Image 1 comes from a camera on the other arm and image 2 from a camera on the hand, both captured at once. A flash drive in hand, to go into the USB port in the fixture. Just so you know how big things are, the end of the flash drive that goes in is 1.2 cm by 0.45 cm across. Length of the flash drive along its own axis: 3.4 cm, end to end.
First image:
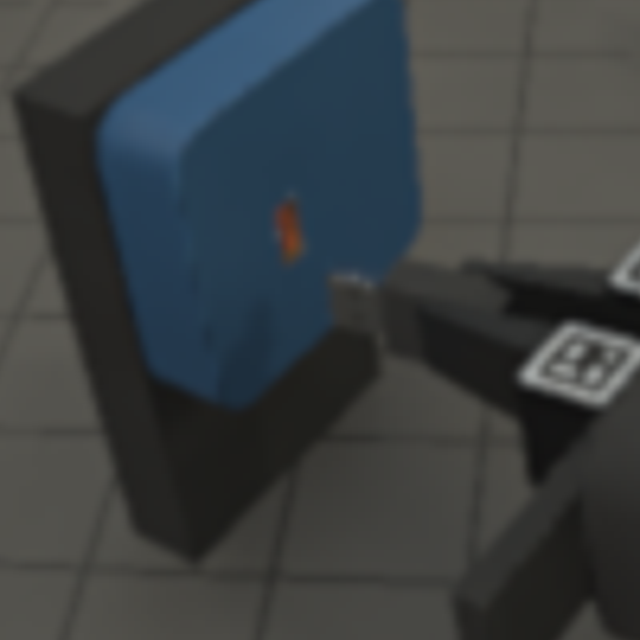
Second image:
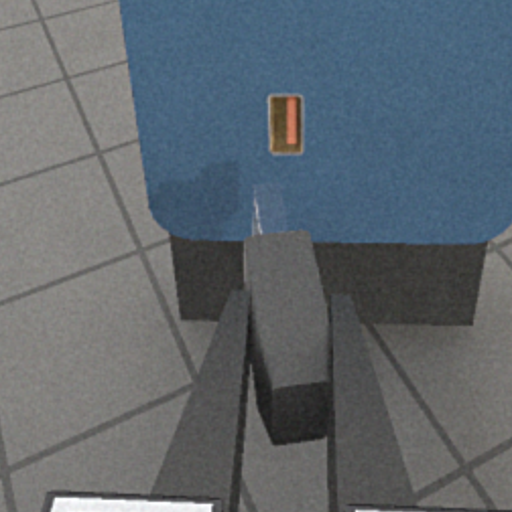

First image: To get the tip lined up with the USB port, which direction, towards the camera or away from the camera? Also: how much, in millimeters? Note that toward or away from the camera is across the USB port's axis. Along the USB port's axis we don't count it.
4 mm towards
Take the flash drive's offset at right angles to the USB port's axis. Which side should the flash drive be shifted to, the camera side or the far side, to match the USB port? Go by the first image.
The camera side, 4 mm.
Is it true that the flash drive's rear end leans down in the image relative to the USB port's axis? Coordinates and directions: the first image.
no
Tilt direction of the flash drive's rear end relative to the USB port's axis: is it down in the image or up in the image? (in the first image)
up
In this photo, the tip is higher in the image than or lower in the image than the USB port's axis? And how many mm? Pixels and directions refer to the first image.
8 mm lower
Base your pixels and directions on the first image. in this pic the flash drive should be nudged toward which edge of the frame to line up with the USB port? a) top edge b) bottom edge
a
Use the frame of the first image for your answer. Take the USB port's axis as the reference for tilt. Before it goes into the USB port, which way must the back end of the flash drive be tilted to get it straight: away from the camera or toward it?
The back end must be tilted 7° toward the camera.
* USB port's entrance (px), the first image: (289, 232)
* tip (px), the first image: (333, 292)
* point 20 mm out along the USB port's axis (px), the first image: (376, 264)
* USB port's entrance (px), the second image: (286, 125)
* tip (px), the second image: (265, 209)
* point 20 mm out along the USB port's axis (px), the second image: (281, 215)
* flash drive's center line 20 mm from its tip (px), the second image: (283, 315)
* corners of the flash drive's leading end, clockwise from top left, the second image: (251, 183), (280, 180), (279, 233), (252, 236)
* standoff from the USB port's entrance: 12 mm
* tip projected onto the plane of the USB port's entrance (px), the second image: (269, 159)
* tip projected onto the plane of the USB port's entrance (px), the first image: (285, 273)
